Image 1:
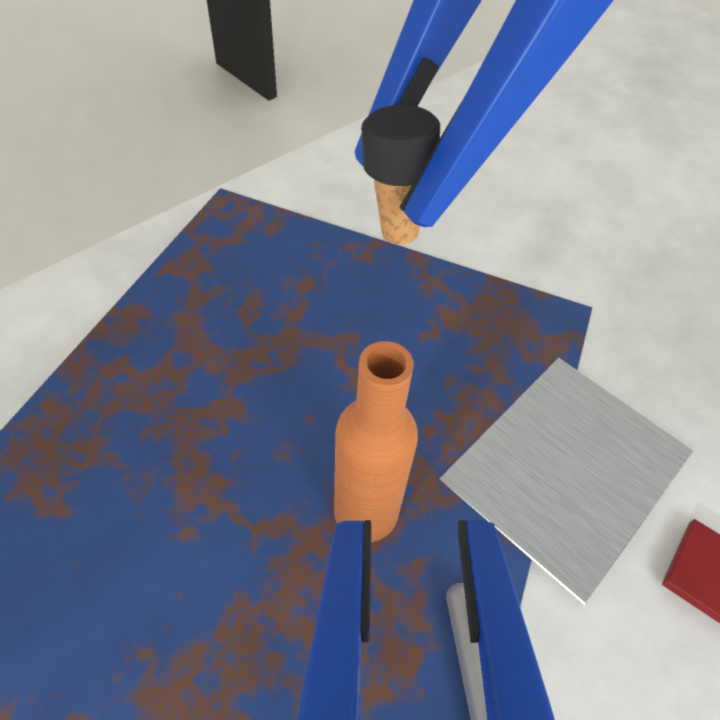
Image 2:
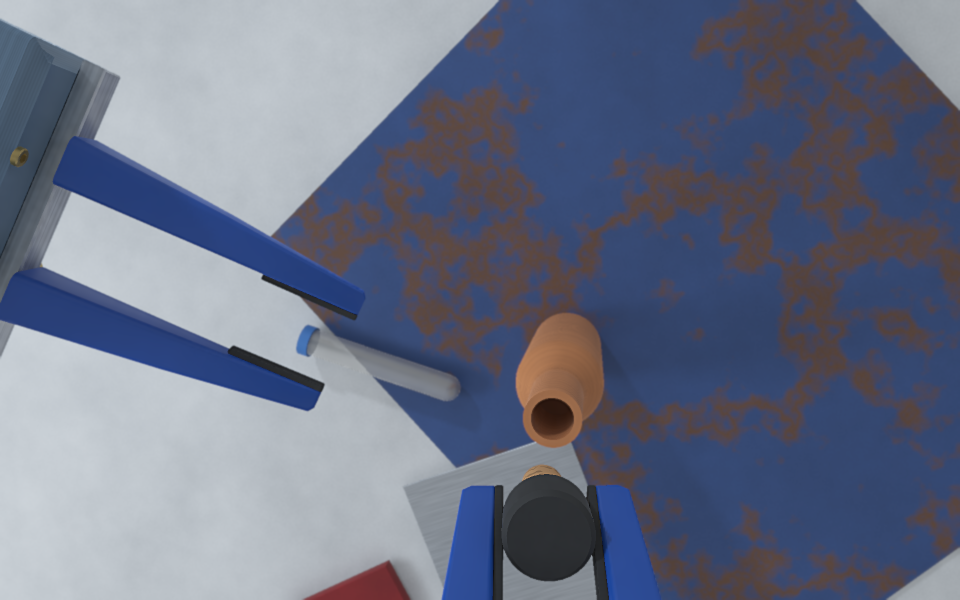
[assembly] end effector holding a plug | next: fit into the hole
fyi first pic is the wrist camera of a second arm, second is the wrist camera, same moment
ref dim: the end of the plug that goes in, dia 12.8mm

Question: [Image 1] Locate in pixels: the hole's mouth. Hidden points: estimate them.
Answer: [386, 362]

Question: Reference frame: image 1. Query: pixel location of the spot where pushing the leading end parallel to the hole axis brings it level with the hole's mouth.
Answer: [383, 361]

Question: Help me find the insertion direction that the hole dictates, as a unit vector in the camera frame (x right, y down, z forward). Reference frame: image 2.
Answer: [0.15, -0.11, 0.98]

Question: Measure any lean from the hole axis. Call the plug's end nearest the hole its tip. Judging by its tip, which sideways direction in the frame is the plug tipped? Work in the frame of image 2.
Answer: Left

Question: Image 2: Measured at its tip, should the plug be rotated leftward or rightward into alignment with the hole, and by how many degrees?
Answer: Rightward, 6°

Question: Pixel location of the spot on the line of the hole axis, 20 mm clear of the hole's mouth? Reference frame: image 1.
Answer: [391, 325]

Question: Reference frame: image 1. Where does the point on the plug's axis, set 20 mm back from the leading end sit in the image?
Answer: [400, 164]

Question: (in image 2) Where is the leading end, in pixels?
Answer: [542, 485]

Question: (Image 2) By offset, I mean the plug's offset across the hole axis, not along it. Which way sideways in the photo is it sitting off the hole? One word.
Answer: right

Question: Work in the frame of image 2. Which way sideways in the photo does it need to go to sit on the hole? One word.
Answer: left

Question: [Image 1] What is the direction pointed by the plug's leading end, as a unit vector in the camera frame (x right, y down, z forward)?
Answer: [0.04, 0.64, 0.76]

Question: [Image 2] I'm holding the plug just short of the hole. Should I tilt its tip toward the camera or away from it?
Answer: Toward the camera.

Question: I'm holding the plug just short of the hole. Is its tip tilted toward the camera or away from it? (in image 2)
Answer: Away from the camera.

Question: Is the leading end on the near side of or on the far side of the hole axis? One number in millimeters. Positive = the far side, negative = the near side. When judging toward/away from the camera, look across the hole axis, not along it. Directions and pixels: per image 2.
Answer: -0.8

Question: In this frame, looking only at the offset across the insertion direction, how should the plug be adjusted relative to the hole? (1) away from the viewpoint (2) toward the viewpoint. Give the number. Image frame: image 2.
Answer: 1

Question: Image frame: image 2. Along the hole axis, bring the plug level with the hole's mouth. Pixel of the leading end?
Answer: [555, 417]

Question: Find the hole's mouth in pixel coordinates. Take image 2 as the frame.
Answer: [552, 419]

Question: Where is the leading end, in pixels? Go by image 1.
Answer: [400, 232]

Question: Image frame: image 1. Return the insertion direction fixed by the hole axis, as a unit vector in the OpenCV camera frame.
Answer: [-0.05, 0.58, 0.81]

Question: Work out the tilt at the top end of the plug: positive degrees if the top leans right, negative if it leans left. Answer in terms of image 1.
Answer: -6°

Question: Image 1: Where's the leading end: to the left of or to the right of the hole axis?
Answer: Left

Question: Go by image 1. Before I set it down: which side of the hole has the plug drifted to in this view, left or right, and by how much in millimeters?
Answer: Left, 1.0 millimeters
